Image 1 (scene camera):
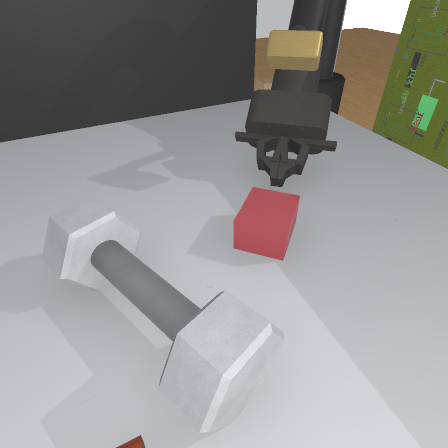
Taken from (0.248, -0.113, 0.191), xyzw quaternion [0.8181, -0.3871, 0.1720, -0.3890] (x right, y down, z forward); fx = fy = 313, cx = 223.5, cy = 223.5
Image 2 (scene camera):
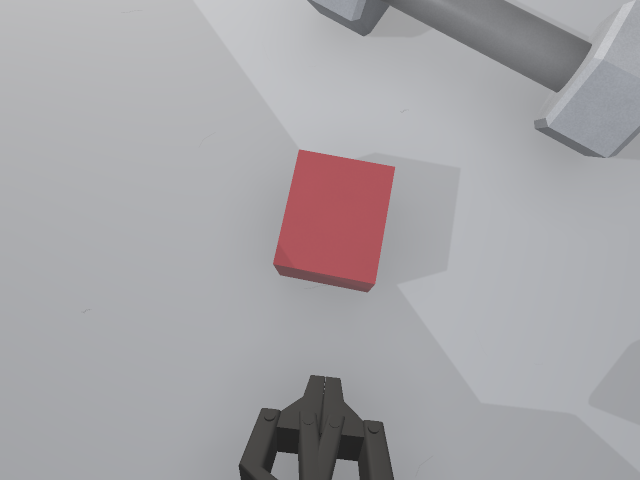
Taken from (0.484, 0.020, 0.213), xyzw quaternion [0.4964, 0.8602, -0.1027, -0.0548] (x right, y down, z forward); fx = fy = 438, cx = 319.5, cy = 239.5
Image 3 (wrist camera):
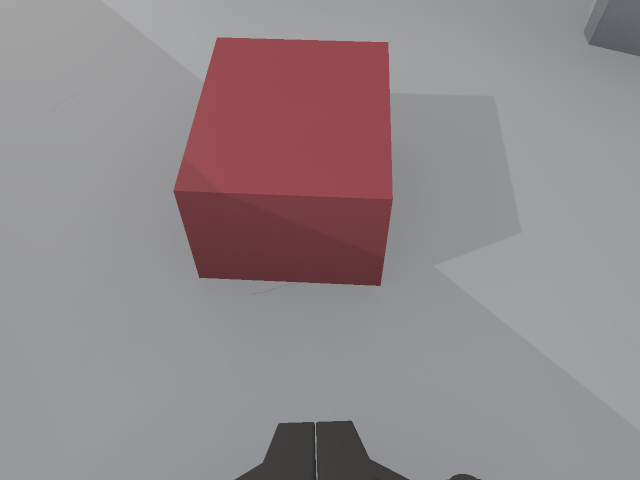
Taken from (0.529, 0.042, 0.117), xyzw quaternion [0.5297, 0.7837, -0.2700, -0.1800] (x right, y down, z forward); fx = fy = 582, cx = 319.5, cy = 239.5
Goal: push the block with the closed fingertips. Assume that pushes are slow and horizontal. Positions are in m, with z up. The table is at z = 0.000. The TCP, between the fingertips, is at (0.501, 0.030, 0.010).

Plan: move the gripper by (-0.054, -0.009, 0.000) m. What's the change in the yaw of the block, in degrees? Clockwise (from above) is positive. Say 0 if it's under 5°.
-13
